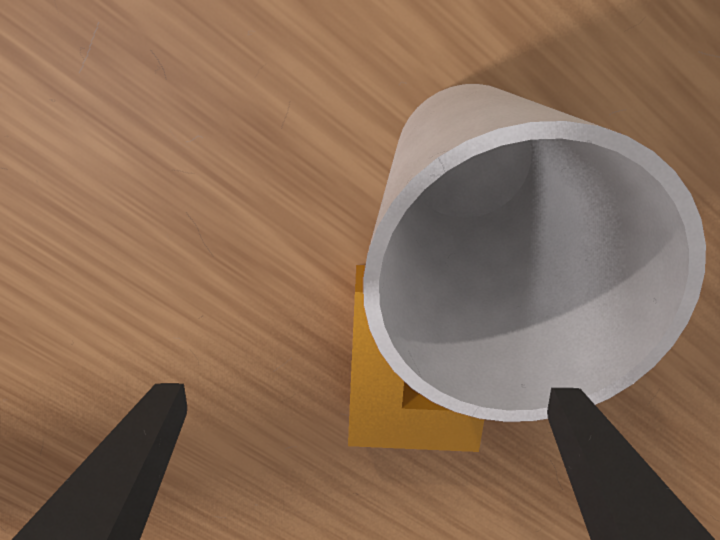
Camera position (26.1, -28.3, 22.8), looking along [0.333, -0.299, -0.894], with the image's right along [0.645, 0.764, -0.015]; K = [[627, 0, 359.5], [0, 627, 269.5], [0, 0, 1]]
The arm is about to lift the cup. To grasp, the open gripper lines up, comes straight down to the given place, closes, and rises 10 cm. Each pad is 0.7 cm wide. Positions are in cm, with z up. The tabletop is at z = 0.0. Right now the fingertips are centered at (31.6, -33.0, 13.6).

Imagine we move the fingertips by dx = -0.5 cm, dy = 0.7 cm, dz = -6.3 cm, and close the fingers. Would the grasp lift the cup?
Yes.

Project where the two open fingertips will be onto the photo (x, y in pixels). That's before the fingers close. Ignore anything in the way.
(251, 223) and (500, 225)

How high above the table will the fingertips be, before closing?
7.3 cm
